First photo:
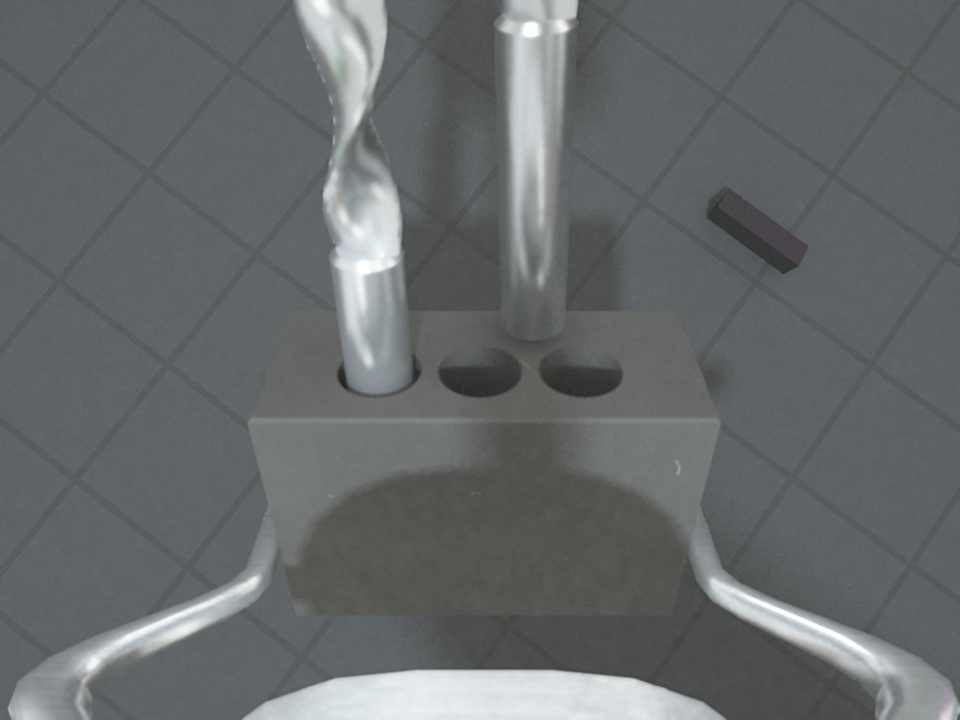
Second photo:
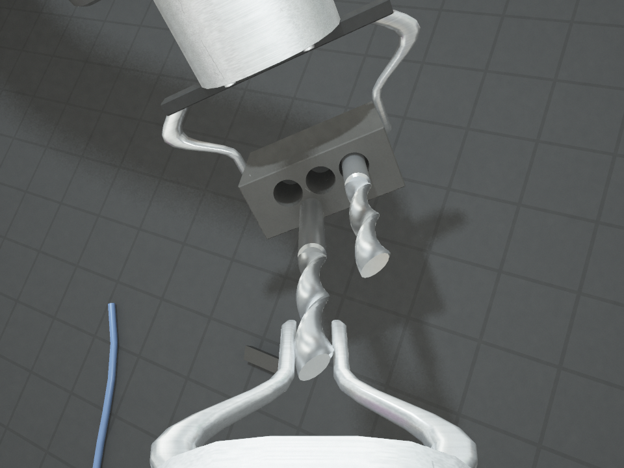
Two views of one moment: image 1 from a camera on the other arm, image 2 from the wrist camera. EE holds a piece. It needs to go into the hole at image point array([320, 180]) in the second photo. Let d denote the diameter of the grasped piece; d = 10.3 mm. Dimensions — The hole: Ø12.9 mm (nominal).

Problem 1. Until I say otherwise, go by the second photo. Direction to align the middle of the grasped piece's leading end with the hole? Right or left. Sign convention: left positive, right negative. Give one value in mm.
-4.1
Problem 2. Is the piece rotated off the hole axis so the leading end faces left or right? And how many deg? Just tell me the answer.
left, 1°
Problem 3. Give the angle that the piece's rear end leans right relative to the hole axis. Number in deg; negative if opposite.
1
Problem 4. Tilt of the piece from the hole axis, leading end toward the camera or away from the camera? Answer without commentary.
away
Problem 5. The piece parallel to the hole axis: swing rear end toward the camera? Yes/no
no
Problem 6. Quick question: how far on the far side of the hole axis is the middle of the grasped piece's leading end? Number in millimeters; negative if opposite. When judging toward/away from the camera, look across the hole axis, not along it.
12.4
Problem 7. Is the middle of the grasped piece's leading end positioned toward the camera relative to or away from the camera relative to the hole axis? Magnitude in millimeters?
away, 12.4 mm
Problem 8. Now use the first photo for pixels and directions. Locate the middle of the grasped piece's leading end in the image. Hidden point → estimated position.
(533, 326)
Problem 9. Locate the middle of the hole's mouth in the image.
(480, 370)
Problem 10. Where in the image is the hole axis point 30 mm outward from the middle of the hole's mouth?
(479, 186)
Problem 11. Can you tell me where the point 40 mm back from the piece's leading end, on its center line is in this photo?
(535, 78)
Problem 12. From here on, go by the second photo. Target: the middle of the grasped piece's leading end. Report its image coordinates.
(311, 208)
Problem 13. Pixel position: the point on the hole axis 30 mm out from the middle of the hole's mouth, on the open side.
(321, 210)
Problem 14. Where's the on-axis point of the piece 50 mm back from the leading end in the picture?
(312, 260)
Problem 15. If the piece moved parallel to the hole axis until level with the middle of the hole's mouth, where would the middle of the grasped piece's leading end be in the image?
(311, 206)
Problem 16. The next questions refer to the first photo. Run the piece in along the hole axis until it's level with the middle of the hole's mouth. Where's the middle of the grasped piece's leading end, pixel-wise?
(532, 333)
